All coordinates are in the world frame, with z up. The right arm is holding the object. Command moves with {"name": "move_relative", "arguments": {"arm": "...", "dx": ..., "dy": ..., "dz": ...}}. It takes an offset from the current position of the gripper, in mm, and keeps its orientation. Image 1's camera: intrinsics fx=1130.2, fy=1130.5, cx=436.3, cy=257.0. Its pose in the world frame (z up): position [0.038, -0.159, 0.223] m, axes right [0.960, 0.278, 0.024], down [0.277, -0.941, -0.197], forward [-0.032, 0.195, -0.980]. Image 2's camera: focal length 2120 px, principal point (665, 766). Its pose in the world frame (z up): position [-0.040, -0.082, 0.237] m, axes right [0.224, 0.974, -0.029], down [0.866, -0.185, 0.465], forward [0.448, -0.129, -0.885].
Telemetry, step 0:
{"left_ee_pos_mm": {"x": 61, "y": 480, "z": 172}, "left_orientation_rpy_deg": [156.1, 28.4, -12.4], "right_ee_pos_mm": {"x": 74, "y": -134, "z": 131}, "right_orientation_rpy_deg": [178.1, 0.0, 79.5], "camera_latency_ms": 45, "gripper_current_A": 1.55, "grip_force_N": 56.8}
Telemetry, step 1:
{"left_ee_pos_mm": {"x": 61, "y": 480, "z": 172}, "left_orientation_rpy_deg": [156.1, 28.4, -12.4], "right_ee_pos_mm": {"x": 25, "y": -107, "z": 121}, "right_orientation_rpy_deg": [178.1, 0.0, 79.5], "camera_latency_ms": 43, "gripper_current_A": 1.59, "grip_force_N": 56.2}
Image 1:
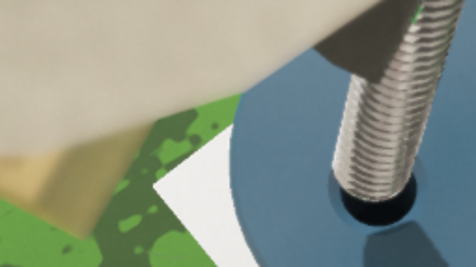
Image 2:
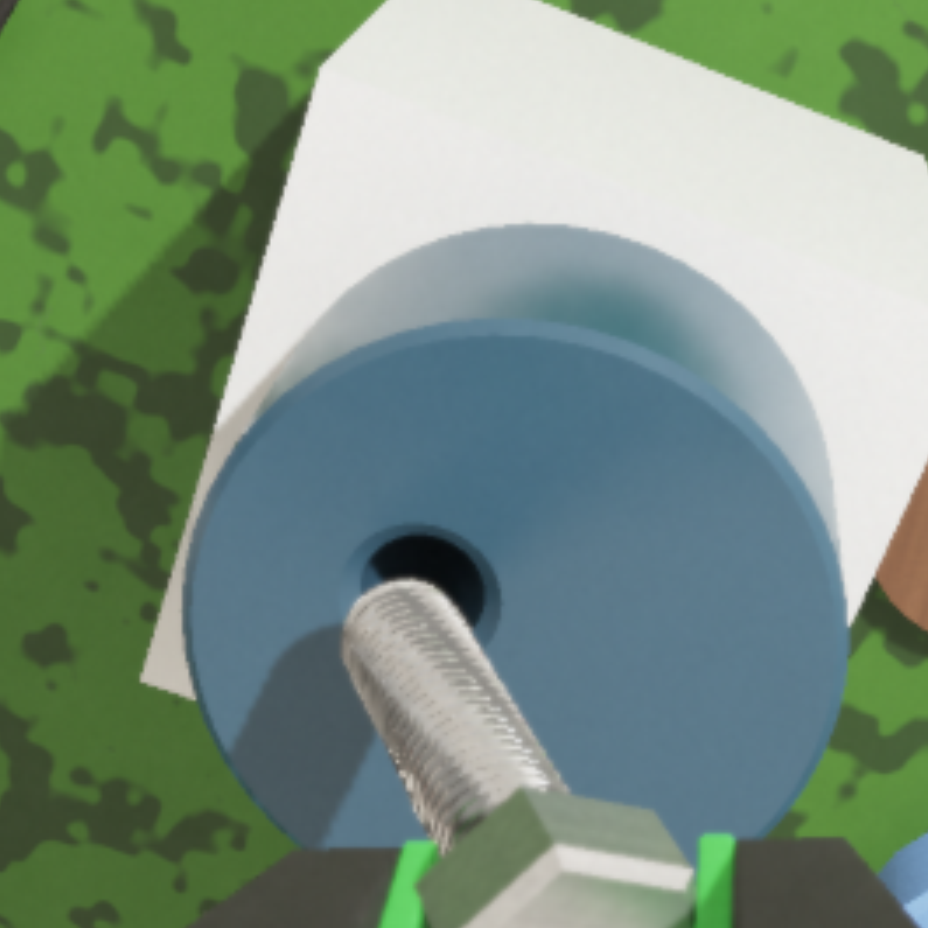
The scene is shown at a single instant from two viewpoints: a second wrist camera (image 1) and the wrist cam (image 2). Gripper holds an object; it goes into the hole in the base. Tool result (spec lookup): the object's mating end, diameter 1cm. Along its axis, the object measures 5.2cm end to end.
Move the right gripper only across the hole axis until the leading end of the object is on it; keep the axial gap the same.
{"name": "move_relative", "arguments": {"arm": "right", "dx": 1, "dy": 0, "dz": 0}}

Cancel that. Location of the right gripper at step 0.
{"x": 74, "y": -134, "z": 131}
